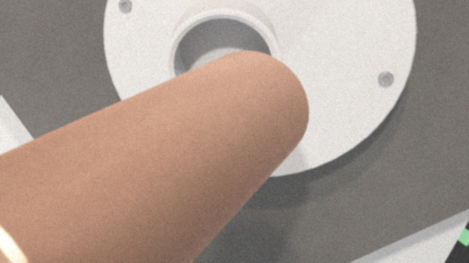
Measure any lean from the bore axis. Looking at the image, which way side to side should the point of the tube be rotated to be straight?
Left
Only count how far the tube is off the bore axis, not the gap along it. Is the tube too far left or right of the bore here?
right
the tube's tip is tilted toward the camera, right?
no
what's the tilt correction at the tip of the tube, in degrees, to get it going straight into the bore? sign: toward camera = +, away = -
+5.9°
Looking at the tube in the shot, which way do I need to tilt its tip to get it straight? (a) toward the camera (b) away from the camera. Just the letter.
a
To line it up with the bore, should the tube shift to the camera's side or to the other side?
the camera's side
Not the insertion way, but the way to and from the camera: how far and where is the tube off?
2 mm too far from the camera
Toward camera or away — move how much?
2 mm toward the camera.
